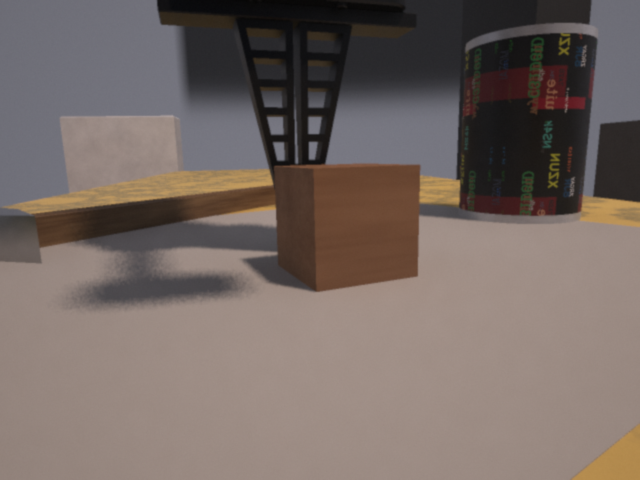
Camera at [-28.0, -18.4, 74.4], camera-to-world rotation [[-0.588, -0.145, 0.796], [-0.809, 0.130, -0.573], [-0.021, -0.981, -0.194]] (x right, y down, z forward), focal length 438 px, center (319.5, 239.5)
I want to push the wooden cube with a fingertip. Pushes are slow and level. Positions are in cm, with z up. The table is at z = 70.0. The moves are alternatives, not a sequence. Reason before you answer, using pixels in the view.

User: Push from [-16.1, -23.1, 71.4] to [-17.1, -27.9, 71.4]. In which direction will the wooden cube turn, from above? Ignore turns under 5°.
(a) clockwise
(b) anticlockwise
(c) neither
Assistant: Center of mass: [343, 219]
Path: [211, 258] to [359, 242]
Looking along the push, its line passes 1.7 cm right of the center of mass.
Pushing on the right turns it counterclockwise.
Answer: b

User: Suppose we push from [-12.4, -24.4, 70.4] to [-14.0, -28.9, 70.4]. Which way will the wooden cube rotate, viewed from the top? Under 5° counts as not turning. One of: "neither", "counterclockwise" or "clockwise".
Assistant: Center of mass: [343, 219]
Path: [206, 261] to [326, 251]
Looking along the push, its line passes 1.6 cm left of the center of mass.
Pushing on the left turns it clockwise.
Answer: clockwise

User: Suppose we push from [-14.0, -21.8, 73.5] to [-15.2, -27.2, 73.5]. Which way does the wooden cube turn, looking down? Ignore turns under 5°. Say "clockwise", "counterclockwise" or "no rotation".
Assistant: Center of mass: [343, 219]
Path: [138, 187] to [308, 179]
The line of the push goes through the center of mass.
That leaves almost no lever to turn it.
Answer: no rotation

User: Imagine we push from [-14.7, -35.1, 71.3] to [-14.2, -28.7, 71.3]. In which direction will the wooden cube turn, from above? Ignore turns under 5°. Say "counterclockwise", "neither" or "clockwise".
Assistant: Center of mass: [343, 219]
Path: [442, 216] to [327, 231]
Looking along the push, its line passes 1.3 cm right of the center of mass.
Pushing on the right turns it counterclockwise.
Answer: counterclockwise

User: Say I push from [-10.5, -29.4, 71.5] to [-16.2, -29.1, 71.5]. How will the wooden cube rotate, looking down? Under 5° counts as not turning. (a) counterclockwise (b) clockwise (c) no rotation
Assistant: Center of mass: [343, 219]
Path: [290, 214] to [367, 230]
Looking along the push, its line passes 0.6 cm left of the center of mass.
Pushing on the left turns it clockwise.
Answer: b

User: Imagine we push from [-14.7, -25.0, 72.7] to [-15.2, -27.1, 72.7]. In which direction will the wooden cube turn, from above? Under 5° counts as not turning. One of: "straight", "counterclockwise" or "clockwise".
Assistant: Center of mass: [343, 219]
Path: [247, 204] to [305, 200]
The line of the push goes through the center of mass.
That leaves almost no lever to turn it.
Answer: straight
